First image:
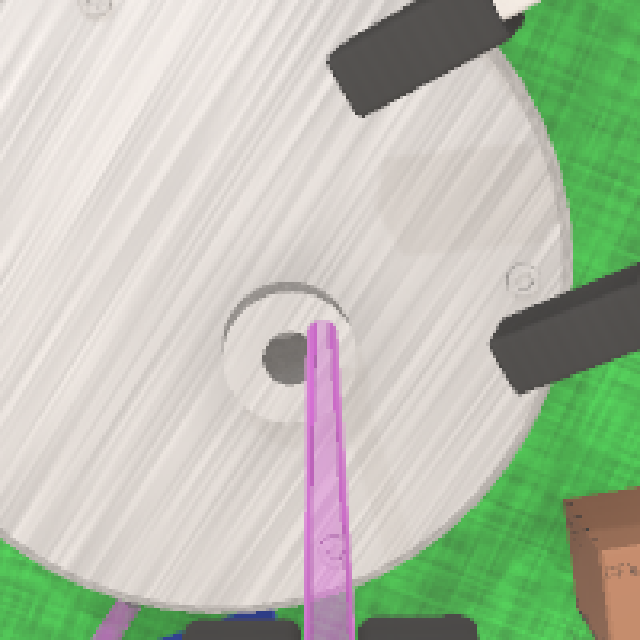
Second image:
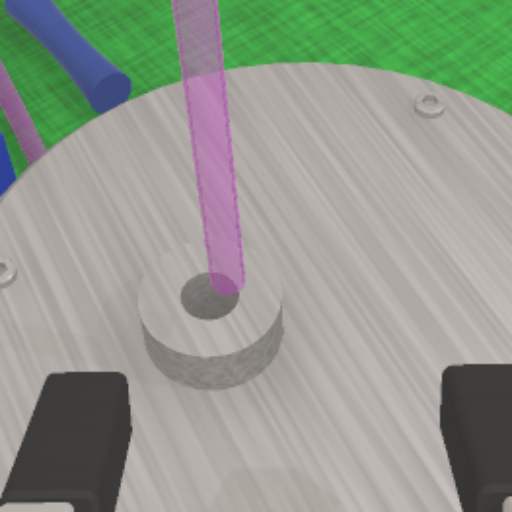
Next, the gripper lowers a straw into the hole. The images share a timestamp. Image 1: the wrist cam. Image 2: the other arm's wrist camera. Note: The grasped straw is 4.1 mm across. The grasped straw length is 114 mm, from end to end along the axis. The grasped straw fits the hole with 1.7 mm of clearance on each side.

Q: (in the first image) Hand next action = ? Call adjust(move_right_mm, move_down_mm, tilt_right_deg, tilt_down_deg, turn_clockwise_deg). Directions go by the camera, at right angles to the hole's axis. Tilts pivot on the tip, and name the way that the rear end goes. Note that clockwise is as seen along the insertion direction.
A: adjust(-3.6, 5.7, 3, -4, 0)

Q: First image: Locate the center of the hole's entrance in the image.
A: (290, 358)

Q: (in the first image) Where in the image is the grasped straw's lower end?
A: (322, 335)

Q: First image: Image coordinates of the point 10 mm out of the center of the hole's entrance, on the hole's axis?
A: (293, 375)

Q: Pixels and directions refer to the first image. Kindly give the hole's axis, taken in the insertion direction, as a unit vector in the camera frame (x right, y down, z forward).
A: [-0.03, -0.30, 0.95]

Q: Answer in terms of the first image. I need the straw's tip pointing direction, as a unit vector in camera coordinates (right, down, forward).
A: [0.03, -0.37, 0.93]

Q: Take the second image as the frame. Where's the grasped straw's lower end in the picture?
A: (228, 281)

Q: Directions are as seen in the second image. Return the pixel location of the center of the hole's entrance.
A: (209, 295)

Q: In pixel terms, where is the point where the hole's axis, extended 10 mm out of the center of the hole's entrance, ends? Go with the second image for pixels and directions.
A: (204, 247)

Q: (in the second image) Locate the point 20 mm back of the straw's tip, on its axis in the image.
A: (212, 154)

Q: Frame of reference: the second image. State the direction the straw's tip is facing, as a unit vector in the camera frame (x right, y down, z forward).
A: [0.08, 0.67, 0.74]

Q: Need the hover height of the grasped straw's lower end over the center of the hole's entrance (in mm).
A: 11 mm

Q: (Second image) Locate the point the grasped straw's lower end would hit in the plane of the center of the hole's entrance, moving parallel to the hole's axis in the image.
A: (232, 334)

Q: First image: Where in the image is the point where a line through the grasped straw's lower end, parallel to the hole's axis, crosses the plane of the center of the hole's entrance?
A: (316, 317)
